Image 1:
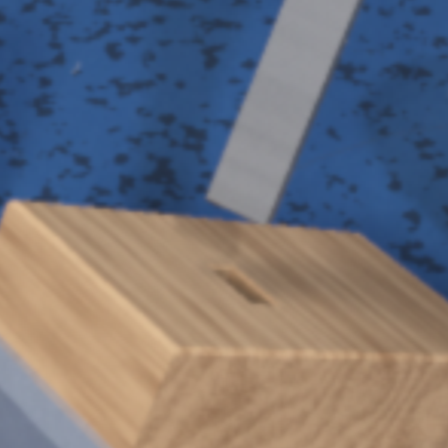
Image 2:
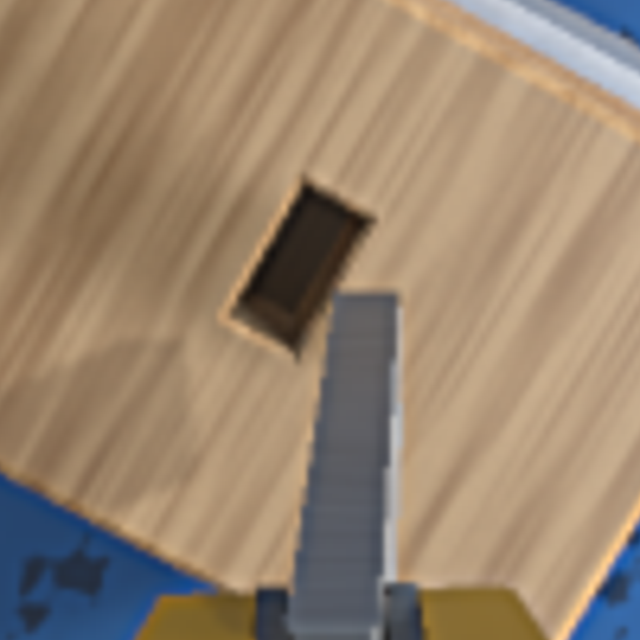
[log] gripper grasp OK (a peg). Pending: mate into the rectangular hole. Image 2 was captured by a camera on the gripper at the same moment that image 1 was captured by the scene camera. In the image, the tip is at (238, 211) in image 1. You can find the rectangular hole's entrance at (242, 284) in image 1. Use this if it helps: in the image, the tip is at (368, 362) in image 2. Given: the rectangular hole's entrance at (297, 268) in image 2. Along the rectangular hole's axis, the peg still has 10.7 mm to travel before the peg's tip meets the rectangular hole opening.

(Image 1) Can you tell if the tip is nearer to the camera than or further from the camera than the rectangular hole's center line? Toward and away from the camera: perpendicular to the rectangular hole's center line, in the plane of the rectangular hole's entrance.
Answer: nearer
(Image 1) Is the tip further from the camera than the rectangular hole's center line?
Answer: no
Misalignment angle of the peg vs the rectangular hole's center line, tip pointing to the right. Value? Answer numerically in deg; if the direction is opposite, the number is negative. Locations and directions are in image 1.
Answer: 1
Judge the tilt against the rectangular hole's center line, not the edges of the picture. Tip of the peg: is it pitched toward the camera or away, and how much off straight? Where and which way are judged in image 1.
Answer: Toward, 3°
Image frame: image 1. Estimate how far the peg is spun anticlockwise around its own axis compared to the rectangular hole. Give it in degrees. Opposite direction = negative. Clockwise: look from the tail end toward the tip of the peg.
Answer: 31
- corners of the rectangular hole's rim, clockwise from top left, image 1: (209, 265), (233, 267), (276, 303), (251, 301)
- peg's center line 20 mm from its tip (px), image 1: (293, 77)
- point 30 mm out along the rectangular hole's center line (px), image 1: (327, 93)
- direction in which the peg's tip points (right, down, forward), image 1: [-0.36, 0.88, 0.32]
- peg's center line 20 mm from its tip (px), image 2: (360, 453)
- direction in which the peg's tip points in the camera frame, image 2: [0.02, -0.22, 0.98]
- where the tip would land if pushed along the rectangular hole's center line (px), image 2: (365, 326)
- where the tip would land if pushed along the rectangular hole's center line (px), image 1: (209, 278)
